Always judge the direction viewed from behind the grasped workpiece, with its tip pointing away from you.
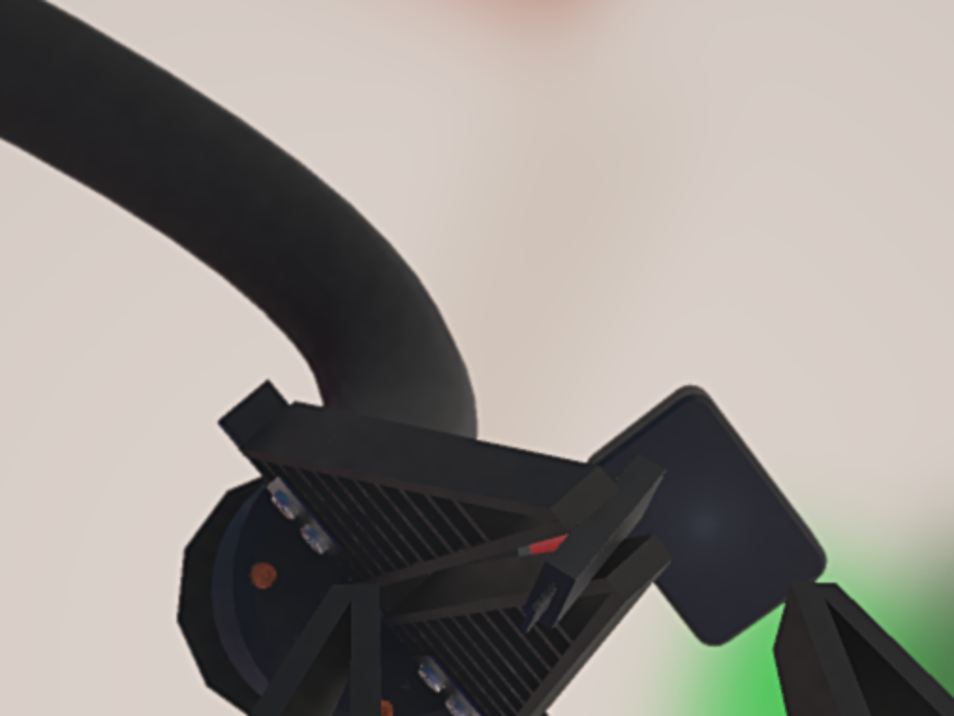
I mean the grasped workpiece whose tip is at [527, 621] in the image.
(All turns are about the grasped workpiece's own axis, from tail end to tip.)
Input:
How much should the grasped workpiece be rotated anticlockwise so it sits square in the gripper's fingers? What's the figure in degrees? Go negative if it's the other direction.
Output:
25
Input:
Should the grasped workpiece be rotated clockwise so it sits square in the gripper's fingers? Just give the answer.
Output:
No
